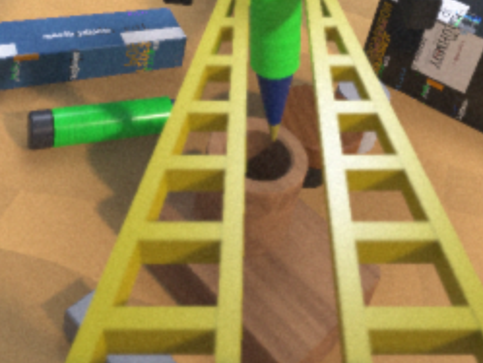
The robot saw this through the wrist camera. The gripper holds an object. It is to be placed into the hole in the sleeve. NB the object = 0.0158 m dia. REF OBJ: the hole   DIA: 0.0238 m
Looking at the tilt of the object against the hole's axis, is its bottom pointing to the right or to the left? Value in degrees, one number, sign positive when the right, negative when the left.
11
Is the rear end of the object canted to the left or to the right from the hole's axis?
left
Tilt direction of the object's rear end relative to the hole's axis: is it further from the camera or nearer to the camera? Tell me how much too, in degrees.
5° nearer
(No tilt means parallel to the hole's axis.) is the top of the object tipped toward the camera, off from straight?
yes
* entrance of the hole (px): (258, 152)
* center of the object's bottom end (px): (273, 138)
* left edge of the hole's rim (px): (225, 142)
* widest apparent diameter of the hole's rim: 69 px
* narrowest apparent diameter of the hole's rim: 49 px
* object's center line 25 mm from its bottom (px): (274, 82)
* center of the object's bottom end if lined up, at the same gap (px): (262, 136)
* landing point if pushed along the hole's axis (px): (269, 154)
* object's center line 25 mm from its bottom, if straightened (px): (289, 81)
